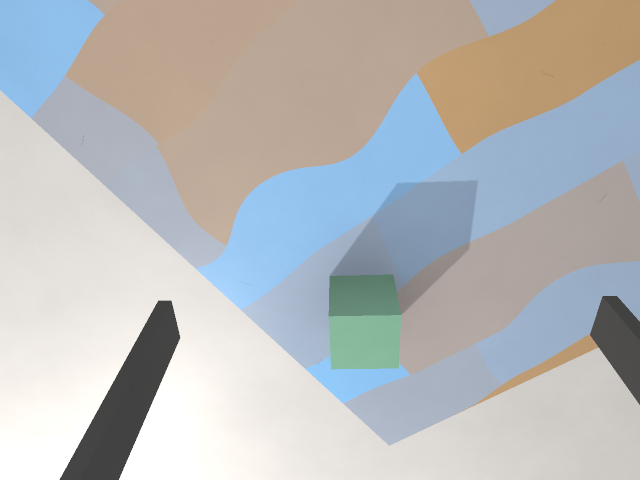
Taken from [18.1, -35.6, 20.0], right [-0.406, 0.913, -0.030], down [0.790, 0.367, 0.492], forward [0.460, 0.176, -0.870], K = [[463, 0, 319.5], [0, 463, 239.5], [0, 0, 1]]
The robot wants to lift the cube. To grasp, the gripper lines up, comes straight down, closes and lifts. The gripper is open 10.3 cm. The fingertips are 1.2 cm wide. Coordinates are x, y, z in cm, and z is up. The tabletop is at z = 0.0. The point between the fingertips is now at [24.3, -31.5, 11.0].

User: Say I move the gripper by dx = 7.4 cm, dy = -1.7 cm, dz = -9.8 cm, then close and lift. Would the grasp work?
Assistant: No

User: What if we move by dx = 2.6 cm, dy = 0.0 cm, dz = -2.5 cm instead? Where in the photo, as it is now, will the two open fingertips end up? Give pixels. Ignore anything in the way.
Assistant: [178, 325] and [500, 322]
